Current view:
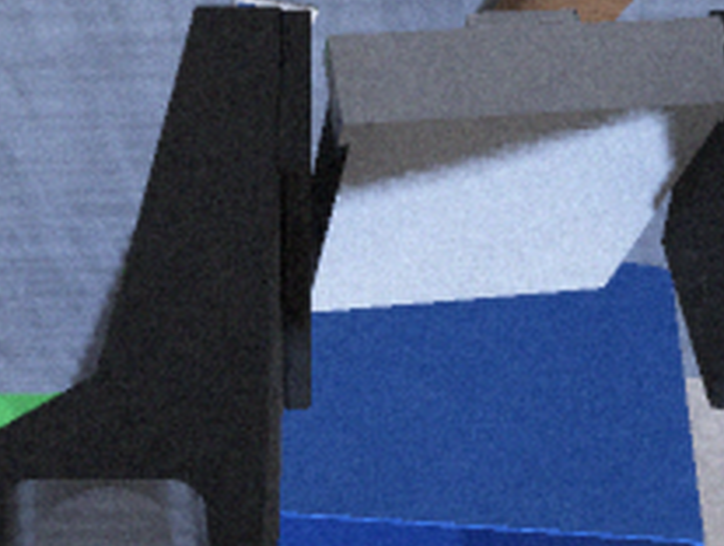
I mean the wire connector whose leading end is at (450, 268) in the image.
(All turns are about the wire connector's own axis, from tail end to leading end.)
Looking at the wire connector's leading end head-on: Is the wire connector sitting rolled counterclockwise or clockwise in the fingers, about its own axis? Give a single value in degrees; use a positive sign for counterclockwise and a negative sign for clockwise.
-8
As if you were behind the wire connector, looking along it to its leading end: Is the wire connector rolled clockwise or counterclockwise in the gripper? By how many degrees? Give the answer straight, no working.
8° counterclockwise
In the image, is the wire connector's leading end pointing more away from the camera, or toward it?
away
